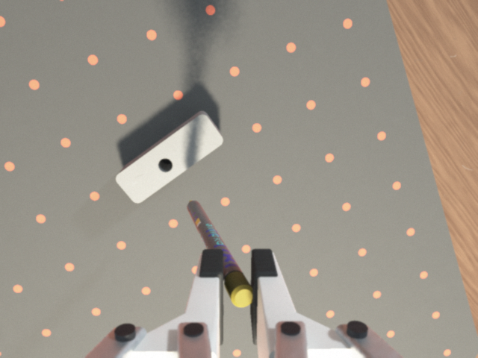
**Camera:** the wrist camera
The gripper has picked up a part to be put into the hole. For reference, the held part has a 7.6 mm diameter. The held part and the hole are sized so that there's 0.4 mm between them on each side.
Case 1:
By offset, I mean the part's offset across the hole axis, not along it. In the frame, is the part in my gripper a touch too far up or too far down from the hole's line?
down
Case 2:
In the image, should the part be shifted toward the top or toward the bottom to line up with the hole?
Toward the top
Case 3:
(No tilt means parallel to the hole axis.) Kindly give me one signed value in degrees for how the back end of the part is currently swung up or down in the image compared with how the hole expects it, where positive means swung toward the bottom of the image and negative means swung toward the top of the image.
-2°
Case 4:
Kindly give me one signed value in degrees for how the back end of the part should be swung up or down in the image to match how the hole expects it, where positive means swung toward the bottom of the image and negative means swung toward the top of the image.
+2°
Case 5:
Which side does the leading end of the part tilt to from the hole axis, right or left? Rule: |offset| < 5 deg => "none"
Left
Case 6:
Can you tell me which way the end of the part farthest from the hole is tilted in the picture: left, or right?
Right
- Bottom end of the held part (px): (190, 200)
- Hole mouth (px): (165, 165)
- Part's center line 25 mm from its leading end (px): (197, 212)
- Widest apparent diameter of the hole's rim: 14 px
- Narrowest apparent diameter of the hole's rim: 13 px
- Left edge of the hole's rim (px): (158, 165)
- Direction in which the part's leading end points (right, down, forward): [-0.26, -0.21, 0.94]
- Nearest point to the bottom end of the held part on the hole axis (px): (163, 170)
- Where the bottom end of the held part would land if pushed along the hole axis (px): (190, 193)
